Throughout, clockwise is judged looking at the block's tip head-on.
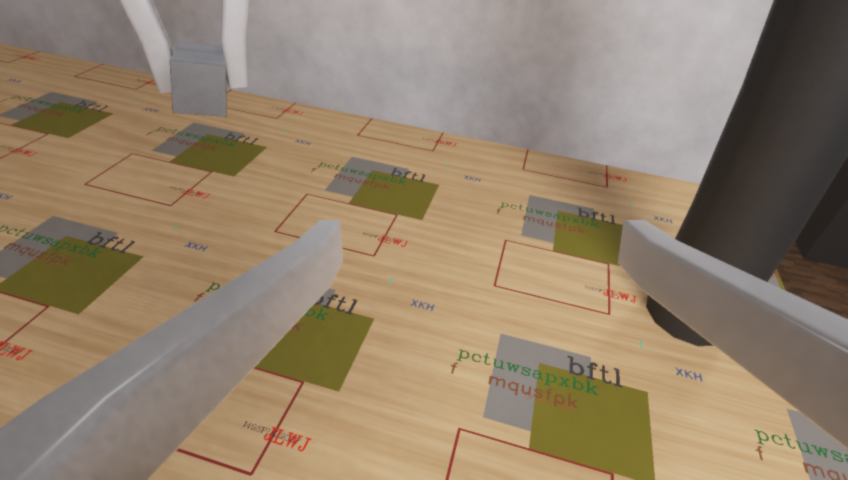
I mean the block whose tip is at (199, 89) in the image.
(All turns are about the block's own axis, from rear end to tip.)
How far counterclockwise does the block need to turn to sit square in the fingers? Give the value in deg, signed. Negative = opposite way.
8.9
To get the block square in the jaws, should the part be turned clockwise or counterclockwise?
Counterclockwise
